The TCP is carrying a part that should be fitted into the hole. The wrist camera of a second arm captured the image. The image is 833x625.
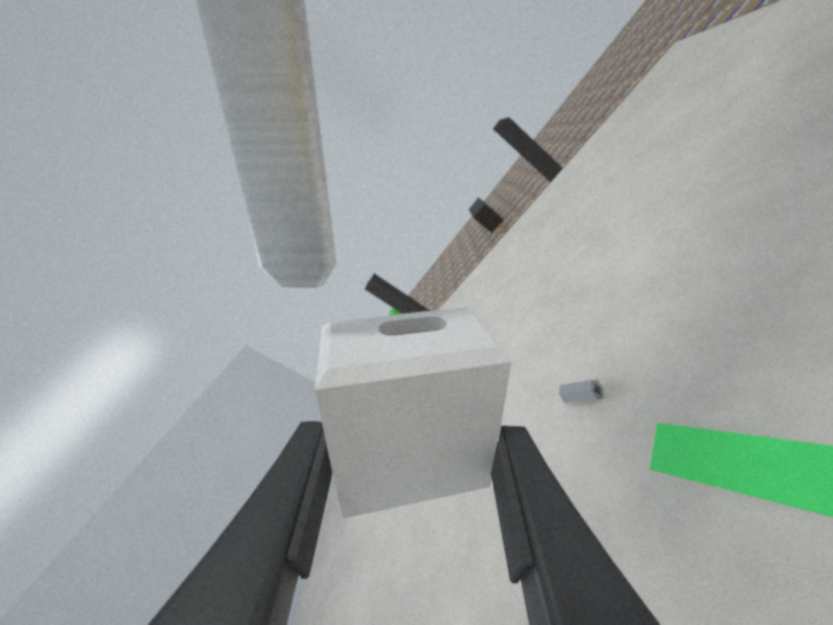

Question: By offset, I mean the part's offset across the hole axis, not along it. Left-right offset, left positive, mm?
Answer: 21.0 mm
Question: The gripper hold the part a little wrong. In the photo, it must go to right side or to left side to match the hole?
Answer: Right side
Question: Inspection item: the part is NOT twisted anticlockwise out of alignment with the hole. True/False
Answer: True
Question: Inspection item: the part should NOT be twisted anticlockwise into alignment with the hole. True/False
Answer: False
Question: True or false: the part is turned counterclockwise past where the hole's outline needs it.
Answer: False
